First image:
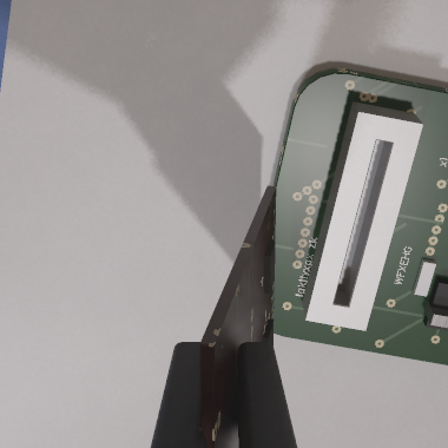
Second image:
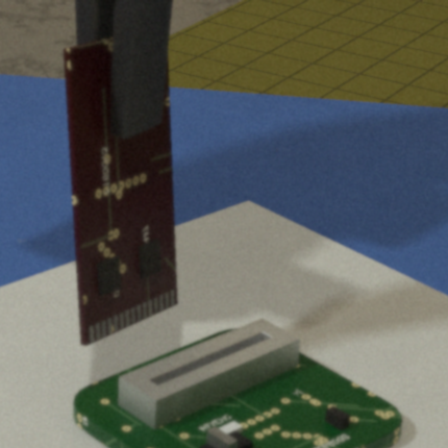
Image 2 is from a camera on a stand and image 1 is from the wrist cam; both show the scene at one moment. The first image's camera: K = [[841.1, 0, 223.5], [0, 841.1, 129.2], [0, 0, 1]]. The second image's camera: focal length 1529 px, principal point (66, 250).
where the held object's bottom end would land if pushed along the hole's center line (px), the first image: (269, 259)
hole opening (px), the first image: (362, 225)
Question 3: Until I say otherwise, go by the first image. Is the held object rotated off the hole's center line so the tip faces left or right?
right
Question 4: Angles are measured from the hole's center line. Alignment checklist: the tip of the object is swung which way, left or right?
right
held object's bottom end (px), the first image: (270, 270)
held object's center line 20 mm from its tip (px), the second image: (126, 236)
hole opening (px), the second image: (211, 357)
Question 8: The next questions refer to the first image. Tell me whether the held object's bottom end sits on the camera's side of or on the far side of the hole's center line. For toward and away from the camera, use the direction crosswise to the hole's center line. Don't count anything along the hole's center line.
far side
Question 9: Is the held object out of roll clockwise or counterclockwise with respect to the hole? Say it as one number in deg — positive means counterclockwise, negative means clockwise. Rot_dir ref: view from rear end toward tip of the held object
11
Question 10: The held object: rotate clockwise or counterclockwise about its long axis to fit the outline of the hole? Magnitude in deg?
11° clockwise
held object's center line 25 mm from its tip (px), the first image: (252, 330)
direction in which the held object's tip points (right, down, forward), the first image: [0.16, -0.20, 0.97]
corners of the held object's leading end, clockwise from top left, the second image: (80, 345), (172, 303), (178, 304), (86, 346)
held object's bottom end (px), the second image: (130, 324)
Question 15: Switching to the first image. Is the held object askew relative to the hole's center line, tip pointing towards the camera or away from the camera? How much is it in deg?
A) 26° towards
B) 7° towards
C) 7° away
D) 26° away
C
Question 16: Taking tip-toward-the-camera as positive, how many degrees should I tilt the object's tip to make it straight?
7 degrees
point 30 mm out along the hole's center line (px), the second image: (219, 232)
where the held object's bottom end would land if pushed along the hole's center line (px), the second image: (130, 342)
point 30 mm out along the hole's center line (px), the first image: (393, 306)
